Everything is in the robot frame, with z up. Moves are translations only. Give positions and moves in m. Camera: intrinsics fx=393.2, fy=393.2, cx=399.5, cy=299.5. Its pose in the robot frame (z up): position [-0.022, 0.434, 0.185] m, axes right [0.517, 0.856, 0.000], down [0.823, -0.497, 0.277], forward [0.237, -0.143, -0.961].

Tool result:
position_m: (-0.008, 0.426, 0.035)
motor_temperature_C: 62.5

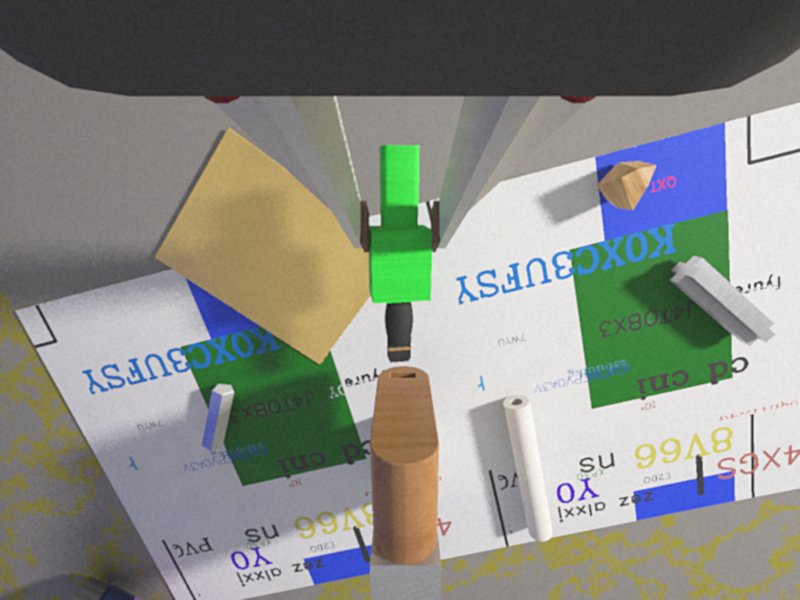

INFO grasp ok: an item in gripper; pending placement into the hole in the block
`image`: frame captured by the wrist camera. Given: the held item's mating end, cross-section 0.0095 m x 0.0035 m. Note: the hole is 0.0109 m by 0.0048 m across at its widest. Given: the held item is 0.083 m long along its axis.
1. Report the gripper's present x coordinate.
-0.008 m
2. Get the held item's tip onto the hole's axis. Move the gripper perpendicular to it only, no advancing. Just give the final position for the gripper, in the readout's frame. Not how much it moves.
(-0.007, 0.427, 0.031)
